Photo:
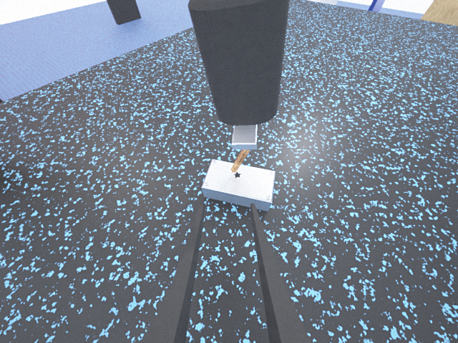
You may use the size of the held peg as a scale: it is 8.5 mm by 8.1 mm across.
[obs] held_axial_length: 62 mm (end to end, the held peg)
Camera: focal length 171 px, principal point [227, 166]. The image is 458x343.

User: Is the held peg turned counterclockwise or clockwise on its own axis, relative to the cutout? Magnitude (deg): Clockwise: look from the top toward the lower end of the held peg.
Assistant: Hard to tell from this view: probably between 19° clockwise and 26° counterclockwise. I'd look again from closer, or from another side.

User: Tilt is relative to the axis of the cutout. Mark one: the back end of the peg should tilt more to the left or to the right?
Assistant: left

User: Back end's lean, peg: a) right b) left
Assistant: a

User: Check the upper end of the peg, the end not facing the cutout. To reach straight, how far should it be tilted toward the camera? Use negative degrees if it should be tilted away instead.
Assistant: 6°
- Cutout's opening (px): [237, 174]
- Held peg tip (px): [233, 170]
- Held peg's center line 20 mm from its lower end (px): [238, 161]
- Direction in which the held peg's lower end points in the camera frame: [-0.33, 0.60, 0.73]
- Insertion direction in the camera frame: [0.01, 0.57, 0.82]
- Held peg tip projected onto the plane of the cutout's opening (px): [233, 173]
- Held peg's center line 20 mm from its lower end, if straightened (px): [233, 162]
